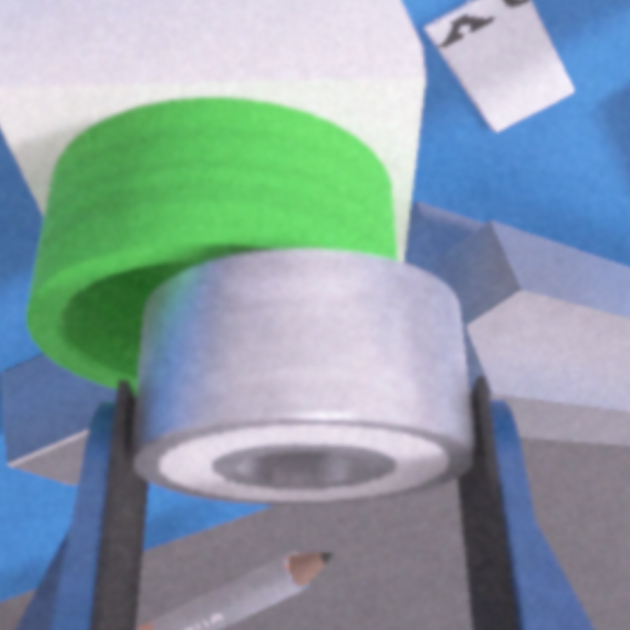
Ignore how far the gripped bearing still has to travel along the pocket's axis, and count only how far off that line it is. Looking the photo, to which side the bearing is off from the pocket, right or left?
Right
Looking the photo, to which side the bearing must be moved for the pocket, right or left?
Left
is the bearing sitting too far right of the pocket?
yes
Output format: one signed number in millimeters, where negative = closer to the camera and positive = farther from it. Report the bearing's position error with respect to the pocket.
-7.0
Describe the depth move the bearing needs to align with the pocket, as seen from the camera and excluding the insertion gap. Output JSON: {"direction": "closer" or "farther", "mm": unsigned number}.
{"direction": "farther", "mm": 7.0}
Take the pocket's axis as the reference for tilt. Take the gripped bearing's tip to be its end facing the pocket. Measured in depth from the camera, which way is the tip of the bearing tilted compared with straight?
Toward the camera
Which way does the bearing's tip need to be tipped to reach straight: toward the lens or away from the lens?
Away from the lens, by 3°.
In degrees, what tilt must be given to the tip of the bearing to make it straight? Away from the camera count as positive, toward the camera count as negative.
+3°
